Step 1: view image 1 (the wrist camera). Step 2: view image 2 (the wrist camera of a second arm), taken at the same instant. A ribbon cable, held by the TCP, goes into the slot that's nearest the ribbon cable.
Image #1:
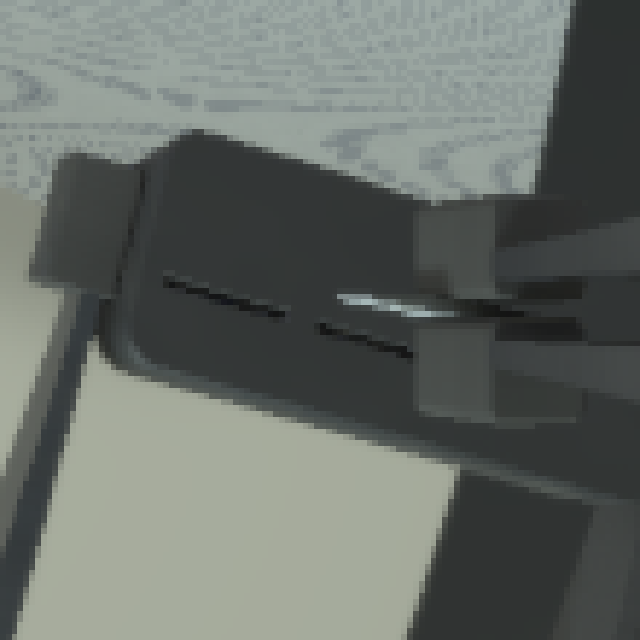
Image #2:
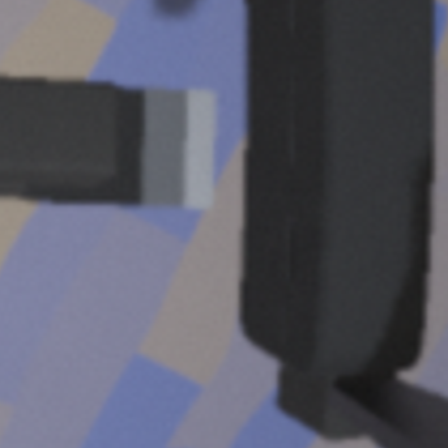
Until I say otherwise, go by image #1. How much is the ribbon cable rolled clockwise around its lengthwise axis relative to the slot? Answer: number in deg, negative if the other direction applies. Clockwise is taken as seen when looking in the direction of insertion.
-5.3

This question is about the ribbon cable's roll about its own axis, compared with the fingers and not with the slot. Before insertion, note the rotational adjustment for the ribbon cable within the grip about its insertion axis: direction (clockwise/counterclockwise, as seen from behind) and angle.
Counterclockwise, 9.6°

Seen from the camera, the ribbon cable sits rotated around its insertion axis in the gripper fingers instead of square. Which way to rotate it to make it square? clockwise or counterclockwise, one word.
counterclockwise

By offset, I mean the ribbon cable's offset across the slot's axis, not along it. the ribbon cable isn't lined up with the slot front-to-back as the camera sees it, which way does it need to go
back, away from the camera

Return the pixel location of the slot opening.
(375, 342)

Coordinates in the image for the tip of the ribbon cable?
(395, 308)

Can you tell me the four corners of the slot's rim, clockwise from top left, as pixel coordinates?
(319, 321), (432, 355), (430, 364), (317, 330)

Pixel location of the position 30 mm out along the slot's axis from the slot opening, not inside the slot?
(483, 334)

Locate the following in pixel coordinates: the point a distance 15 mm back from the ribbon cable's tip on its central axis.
(454, 308)

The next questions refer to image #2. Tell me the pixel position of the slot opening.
(293, 128)

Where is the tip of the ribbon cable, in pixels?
(213, 149)

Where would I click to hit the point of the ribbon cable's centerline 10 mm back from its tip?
(143, 146)

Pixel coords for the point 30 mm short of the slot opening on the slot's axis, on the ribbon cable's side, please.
(77, 130)

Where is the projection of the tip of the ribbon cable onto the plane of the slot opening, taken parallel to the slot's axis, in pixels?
(284, 148)

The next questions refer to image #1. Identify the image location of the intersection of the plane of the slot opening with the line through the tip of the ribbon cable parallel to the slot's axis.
(361, 312)
